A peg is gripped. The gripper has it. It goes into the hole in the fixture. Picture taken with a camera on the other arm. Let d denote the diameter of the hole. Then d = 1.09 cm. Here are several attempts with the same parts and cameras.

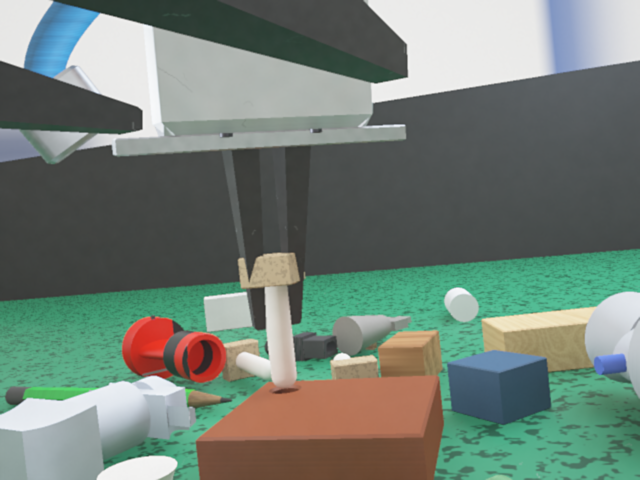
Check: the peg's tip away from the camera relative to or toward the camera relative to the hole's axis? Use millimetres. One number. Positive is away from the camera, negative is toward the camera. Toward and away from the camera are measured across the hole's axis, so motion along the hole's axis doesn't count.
0.0

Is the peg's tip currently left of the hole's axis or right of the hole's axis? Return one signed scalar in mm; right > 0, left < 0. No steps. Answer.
0.0

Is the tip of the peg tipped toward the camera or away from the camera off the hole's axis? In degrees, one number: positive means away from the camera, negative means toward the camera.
0

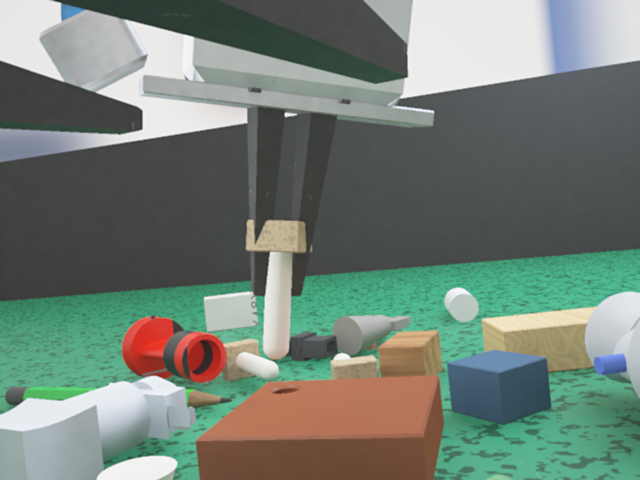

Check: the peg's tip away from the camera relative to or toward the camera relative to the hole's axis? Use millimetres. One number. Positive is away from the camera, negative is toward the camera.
-5.9

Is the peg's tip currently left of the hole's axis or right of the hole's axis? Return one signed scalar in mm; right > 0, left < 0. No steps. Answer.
-2.6

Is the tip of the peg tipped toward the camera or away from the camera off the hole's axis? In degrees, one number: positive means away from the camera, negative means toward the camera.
-1

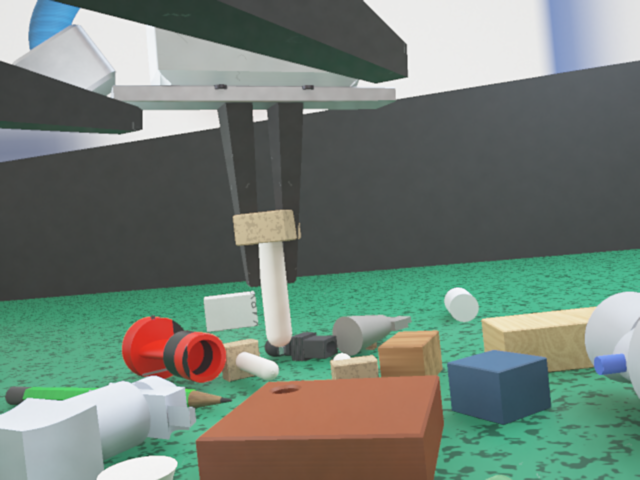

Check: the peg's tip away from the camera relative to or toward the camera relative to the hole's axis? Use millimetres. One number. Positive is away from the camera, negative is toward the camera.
-0.1

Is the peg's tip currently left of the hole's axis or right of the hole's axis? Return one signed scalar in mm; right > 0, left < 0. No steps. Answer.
-0.1

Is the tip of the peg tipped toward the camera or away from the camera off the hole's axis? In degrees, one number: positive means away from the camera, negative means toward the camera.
0

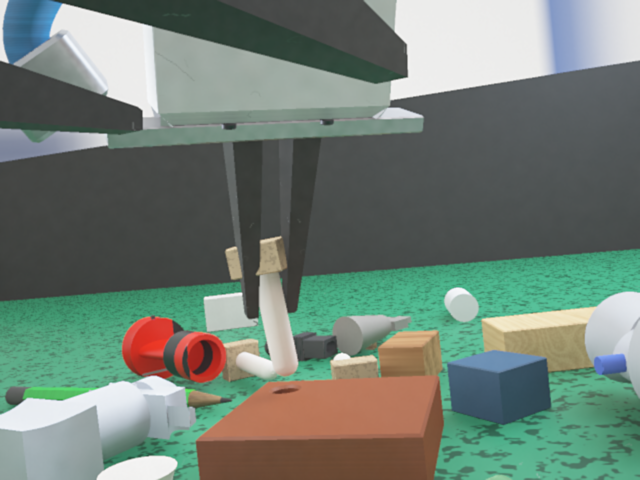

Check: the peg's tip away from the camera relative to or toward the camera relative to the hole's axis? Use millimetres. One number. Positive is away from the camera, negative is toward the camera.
-4.5

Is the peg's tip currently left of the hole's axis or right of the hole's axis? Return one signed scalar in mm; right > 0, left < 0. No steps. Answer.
+1.4

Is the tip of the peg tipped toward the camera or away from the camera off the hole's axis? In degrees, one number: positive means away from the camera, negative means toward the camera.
+2

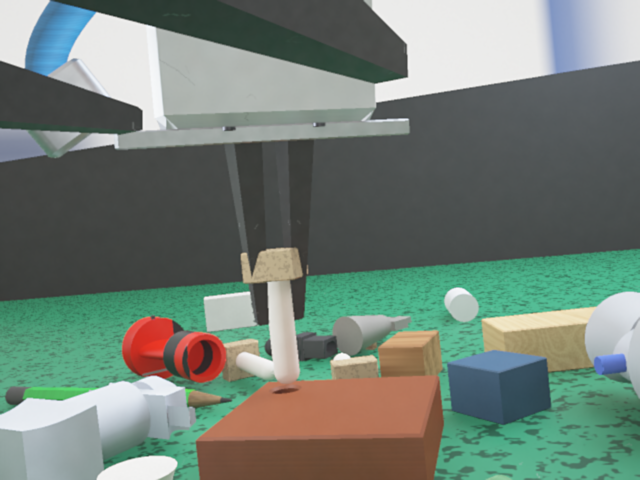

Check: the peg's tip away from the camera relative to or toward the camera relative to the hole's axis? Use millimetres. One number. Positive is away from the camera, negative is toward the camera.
-1.6

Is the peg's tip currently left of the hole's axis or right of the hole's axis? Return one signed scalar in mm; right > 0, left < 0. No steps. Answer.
+1.3

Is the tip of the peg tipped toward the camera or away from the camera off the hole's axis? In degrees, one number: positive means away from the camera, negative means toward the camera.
0

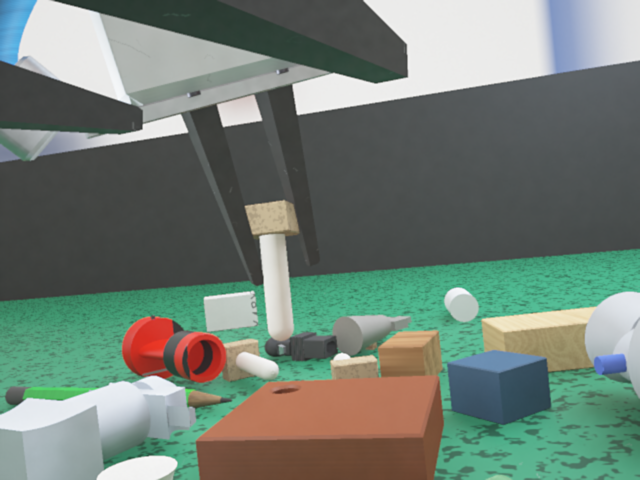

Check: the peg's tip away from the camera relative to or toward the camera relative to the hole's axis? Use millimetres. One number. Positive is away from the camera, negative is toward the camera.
-3.1

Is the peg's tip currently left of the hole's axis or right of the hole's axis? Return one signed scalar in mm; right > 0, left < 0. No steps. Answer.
+0.7

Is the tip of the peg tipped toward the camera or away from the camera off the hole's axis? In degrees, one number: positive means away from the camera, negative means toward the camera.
-6

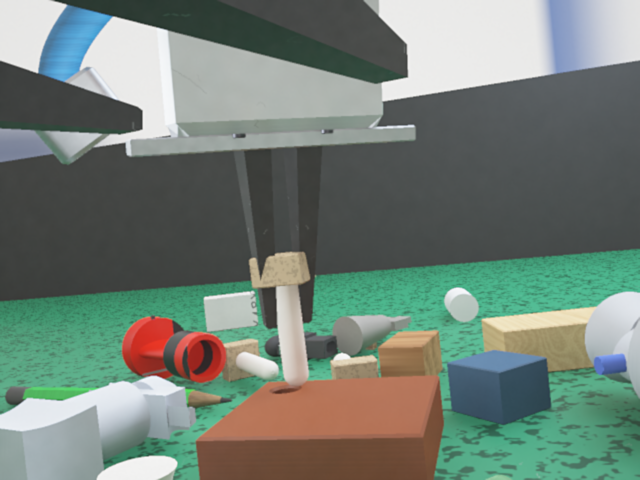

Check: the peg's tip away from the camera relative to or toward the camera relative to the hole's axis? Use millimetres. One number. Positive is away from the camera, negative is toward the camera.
+2.4

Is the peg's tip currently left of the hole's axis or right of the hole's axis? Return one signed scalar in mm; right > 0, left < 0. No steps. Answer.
+4.9

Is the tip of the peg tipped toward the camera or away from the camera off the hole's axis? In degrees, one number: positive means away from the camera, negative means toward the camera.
0

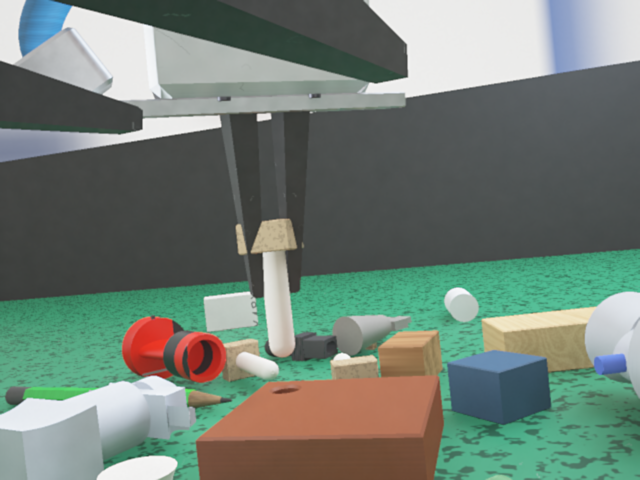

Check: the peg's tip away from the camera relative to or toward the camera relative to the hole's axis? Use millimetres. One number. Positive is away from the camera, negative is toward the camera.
-2.3

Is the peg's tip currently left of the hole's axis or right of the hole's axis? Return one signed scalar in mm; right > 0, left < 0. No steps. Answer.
+0.6

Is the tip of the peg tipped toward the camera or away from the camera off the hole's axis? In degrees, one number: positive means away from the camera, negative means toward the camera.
-2
